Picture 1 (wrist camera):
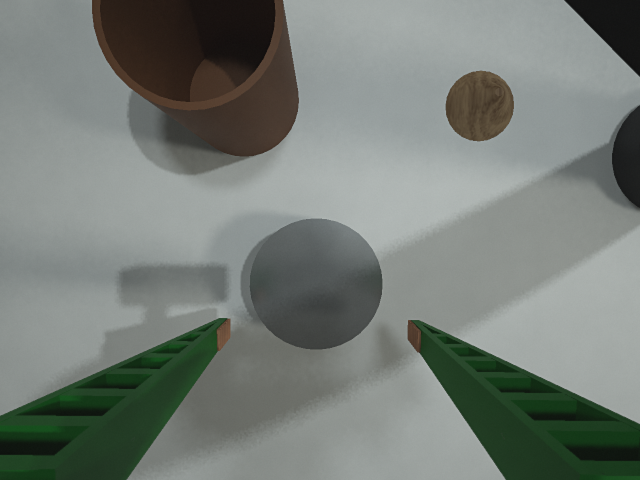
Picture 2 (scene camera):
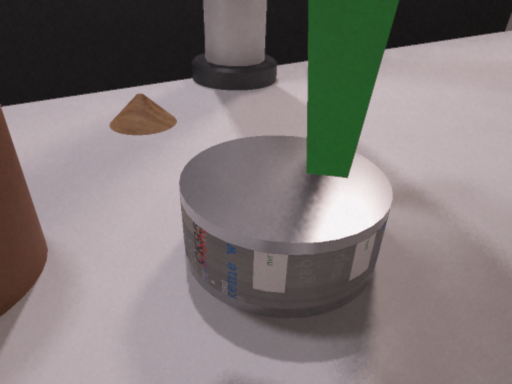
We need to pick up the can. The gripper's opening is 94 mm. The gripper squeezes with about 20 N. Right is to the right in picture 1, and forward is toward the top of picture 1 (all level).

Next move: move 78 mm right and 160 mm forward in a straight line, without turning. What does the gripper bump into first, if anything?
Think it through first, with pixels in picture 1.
Path of the gripper's tip: (319, 328) to (477, 12)
Height above the table: 65 mm to 65 mm
Nothing is in the way.
Answer: Nothing
